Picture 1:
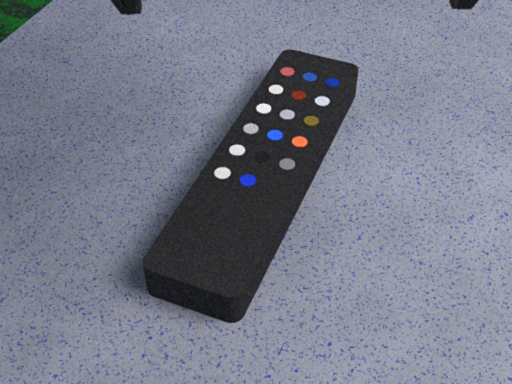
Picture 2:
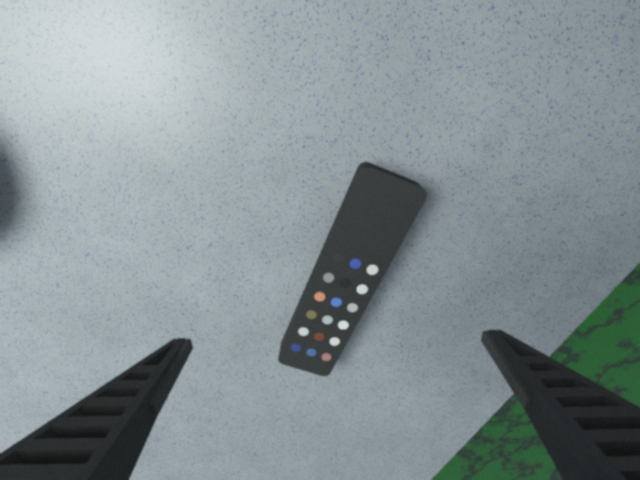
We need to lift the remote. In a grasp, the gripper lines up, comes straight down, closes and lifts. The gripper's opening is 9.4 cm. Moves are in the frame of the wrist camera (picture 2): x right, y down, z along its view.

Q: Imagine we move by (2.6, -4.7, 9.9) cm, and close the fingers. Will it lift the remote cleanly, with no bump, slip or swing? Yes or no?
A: Yes

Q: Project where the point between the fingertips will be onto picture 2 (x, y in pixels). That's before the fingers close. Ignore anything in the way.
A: (368, 217)

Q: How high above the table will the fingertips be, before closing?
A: 0.6 cm

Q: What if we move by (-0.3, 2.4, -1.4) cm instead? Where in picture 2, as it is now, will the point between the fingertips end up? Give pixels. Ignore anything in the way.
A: (325, 437)

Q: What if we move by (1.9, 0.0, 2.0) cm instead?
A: (380, 323)
